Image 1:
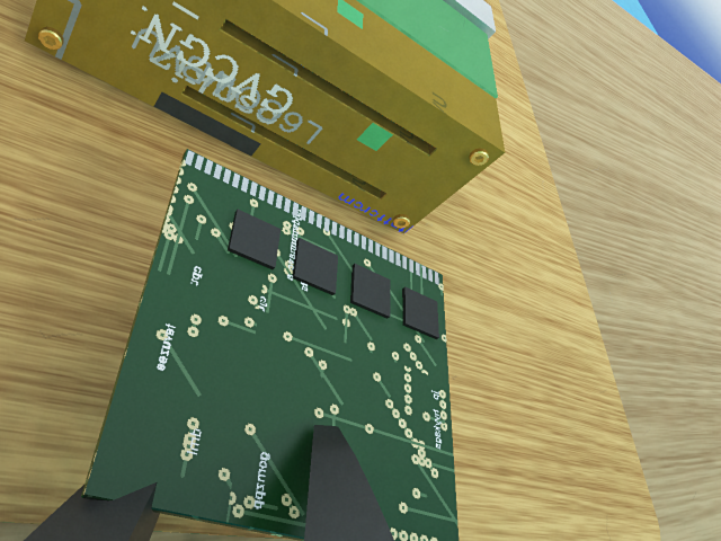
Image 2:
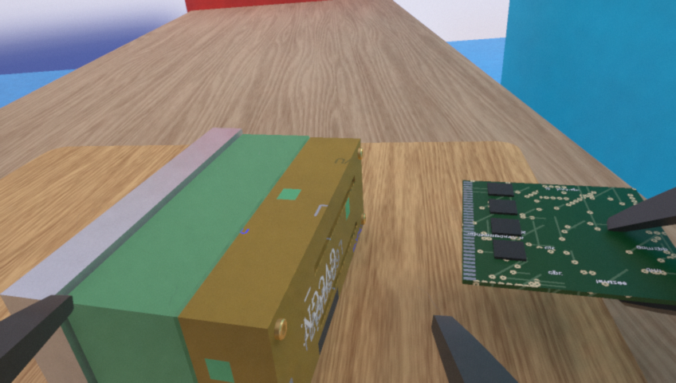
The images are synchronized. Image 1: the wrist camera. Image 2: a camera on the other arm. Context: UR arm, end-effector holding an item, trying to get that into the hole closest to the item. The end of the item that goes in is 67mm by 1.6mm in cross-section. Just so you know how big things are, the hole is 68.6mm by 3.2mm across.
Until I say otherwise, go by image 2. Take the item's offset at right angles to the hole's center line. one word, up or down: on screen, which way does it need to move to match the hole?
down
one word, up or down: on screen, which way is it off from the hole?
up
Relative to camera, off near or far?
Near
